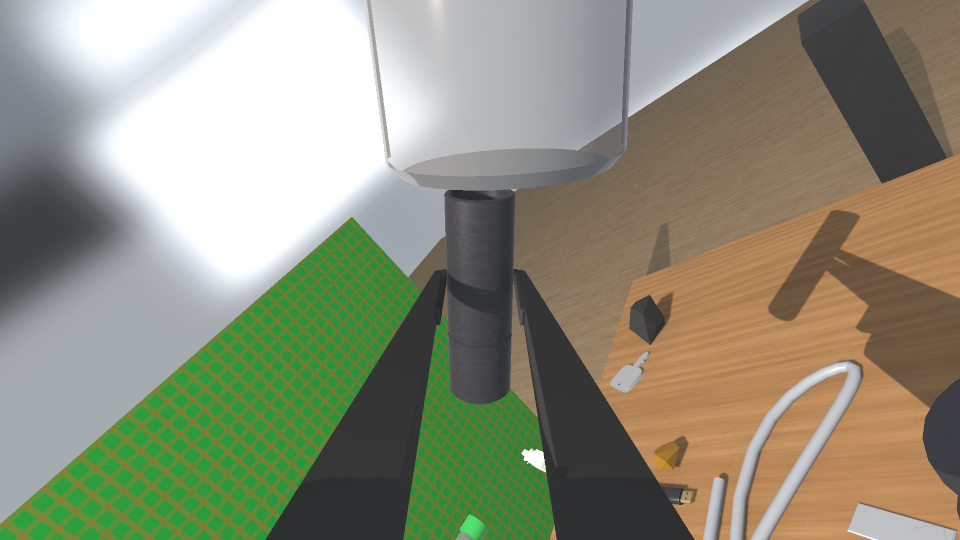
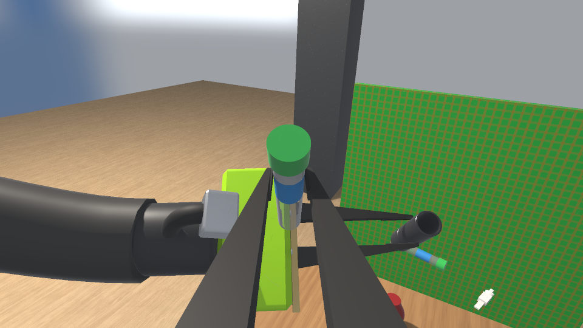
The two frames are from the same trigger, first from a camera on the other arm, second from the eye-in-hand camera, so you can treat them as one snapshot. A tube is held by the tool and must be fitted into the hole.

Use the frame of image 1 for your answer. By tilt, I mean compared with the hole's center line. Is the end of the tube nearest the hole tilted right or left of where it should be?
right
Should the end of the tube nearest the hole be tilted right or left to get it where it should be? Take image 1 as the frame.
left
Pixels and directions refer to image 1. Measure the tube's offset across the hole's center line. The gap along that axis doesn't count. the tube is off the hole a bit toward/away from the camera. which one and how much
toward, 116.0 mm
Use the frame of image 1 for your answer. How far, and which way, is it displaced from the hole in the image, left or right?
2.9 mm right
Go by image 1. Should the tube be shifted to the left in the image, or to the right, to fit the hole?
It should be shifted to the left.
